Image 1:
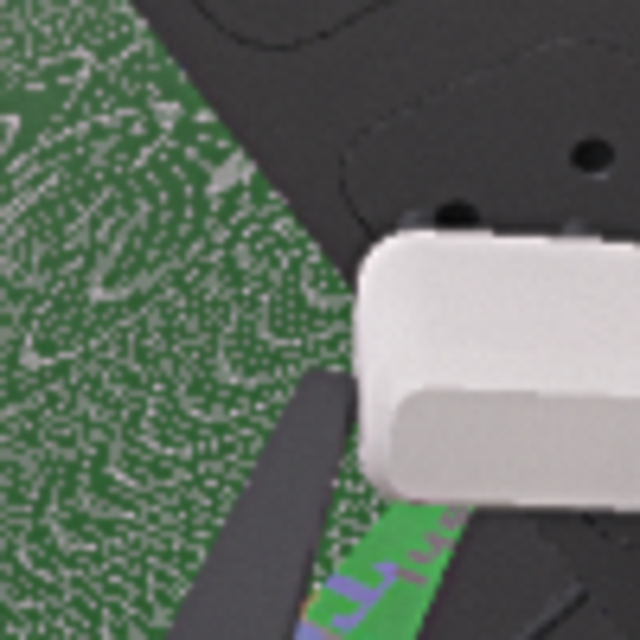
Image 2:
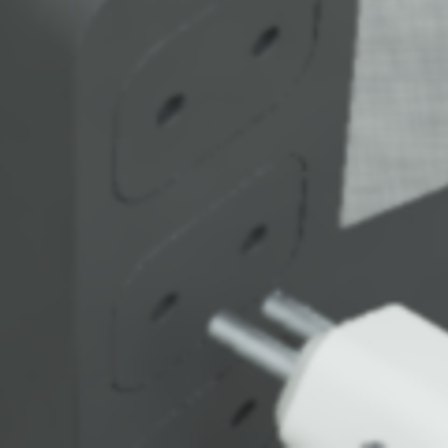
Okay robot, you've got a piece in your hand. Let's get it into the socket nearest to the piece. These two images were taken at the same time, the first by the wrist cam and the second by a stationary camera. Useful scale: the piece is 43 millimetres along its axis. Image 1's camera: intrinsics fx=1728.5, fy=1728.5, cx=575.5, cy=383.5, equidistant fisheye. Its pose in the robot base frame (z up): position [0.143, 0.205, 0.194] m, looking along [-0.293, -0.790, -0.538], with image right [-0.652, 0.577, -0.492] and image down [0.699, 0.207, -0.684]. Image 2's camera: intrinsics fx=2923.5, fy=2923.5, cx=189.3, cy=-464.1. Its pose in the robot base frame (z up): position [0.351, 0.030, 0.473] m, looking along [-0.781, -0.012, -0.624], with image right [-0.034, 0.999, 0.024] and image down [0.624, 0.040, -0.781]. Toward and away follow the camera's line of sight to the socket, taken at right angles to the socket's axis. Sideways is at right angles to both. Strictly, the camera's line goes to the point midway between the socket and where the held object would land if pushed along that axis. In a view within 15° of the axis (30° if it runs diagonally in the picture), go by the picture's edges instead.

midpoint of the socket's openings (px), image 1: (525, 189)
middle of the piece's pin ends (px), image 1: (498, 229)
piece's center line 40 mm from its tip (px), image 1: (534, 429)
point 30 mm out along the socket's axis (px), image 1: (504, 343)
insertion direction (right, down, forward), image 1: [0.05, -0.64, 0.77]
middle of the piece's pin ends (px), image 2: (241, 311)
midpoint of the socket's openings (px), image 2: (210, 274)
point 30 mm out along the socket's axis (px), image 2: (348, 396)
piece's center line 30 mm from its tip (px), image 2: (408, 412)
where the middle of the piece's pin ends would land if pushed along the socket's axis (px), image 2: (200, 275)
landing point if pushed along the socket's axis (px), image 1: (504, 187)
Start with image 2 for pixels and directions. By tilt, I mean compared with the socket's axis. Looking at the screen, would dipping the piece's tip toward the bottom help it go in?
No
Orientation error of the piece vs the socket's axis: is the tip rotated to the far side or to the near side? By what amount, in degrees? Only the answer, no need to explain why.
near side, 6°
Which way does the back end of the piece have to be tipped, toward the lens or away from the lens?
Toward the lens
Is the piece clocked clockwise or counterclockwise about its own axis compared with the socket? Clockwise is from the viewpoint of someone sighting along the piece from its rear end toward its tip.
clockwise
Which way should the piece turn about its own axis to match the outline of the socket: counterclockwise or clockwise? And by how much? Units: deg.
counterclockwise, 38°
